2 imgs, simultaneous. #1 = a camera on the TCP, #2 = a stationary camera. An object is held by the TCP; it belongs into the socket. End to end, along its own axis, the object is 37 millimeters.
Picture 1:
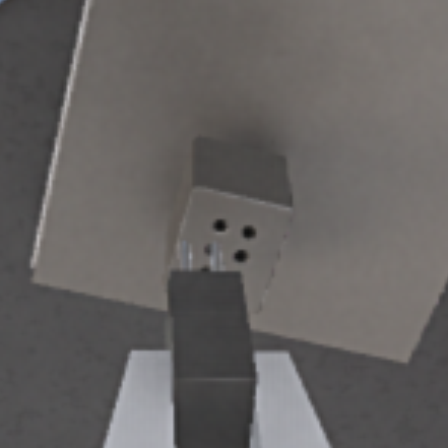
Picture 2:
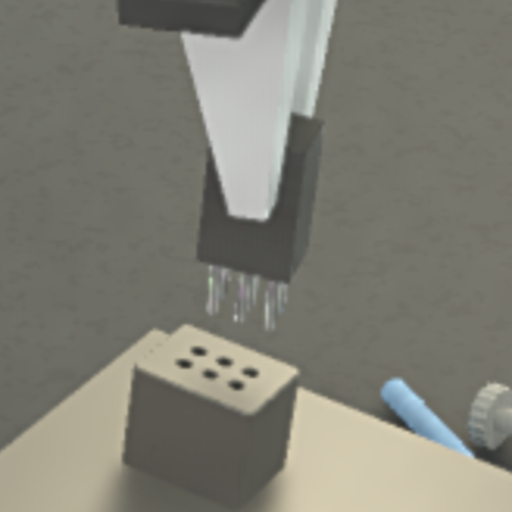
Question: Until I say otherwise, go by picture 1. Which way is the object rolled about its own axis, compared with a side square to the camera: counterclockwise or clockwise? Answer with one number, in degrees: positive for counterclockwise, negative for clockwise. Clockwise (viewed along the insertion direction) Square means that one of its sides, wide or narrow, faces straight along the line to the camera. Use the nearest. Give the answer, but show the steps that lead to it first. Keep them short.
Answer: Across its tip, its midline runs from [178, 271] to [217, 272]
Square to the camera, that would run from [179, 273] to [217, 270]
So it's rolled about 7° clockwise
=> -7

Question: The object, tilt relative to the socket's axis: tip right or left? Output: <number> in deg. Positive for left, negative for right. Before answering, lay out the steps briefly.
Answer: Tip at [198, 271]
30 mm back along its center line: [209, 389]
If it were straight, that would be at [196, 388]
The difference has a component of 13.5 px right
At about 6.93 px/mm, that's 13.5 / 6.93 = 1.9 mm
Its rear end leans asin(1.9 / 30) = 4° that way, so its tip points left
=> 4

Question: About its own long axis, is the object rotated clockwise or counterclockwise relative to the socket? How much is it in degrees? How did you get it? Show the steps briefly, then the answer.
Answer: Across its tip, its midline runs from [178, 271] to [217, 272]
Matched to the socket, that would run from [179, 268] to [216, 275]
So it's rolled about 12° counterclockwise
=> counterclockwise, 12 deg

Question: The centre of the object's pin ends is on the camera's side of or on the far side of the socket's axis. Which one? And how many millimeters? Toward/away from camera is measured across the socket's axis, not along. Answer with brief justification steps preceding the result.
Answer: Picture 1: tip at [198, 271], socket at [227, 254]
Picture 2: tip at [244, 311], socket at [217, 367]
Let g be the gap along the axis, d the offset away from picture 1's camera, and s the offset to the right in picture 1
s ≈ -5.0 mm
In picture 1 it looks 2.9 mm out along the axis: 0.55 g + 0.84 d + 0.02 s = 2.9
In picture 2 it looks 10.1 mm out along the axis: 0.85 g + 0.09 d - 0.52 s = 10.1
Solving: g = 9.1 mm, d = -2.4 mm
=> camera's side, 2.4 mm
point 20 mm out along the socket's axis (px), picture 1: [229, 322]
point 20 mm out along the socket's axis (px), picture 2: [232, 266]
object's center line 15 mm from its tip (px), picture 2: [254, 237]
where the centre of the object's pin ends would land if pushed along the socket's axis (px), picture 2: [238, 356]
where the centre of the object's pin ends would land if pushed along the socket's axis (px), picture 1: [198, 242]
